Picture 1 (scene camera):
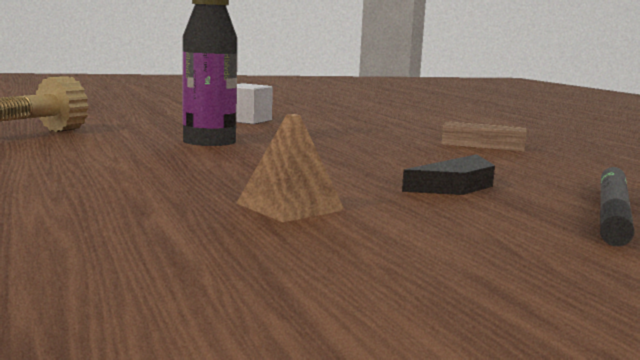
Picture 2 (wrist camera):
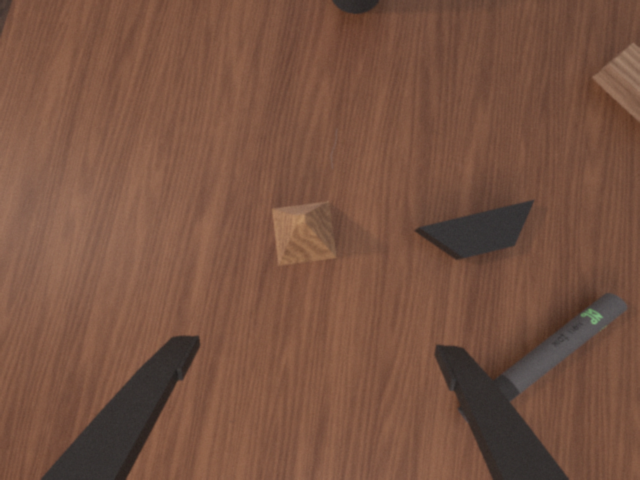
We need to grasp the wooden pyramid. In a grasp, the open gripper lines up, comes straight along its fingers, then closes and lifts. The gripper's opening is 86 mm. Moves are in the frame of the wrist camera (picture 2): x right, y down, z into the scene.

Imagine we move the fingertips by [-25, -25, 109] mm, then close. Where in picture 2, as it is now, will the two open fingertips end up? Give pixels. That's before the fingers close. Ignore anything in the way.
[217, 257] and [344, 262]

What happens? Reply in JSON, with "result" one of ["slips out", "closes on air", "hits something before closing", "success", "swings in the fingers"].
{"result": "closes on air"}
